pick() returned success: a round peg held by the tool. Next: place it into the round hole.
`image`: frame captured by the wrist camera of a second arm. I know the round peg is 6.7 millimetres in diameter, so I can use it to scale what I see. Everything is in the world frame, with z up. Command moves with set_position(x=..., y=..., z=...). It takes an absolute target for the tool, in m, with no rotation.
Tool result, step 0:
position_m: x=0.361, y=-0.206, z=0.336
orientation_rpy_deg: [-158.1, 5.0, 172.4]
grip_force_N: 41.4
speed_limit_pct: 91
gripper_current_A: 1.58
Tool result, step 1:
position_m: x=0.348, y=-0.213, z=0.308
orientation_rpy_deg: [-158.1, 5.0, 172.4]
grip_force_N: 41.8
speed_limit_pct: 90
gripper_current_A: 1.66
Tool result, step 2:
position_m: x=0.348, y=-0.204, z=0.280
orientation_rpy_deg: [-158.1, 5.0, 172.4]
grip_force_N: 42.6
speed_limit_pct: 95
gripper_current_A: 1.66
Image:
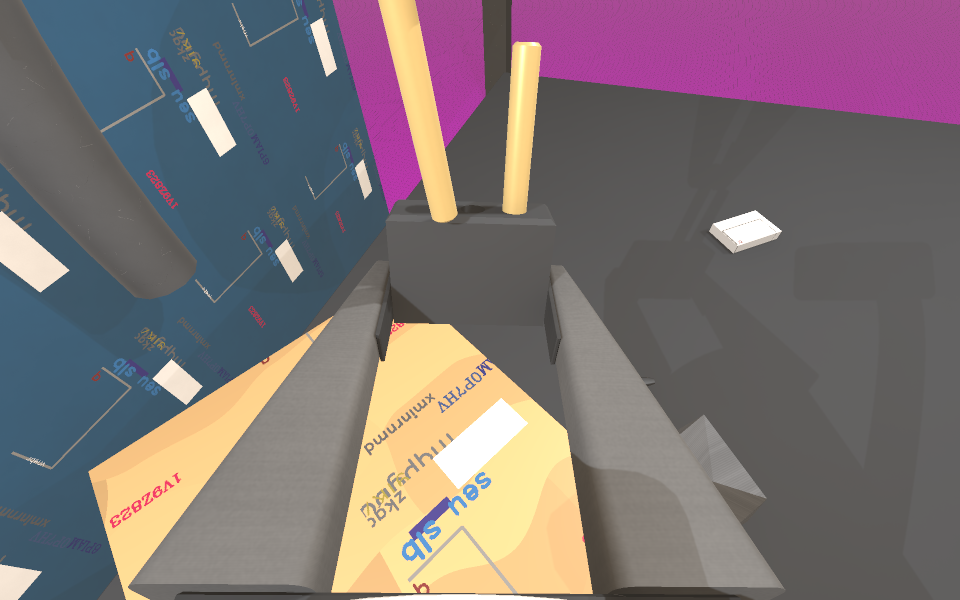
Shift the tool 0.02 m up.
set_position(x=0.348, y=-0.204, z=0.300)
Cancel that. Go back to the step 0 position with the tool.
set_position(x=0.361, y=-0.206, z=0.336)
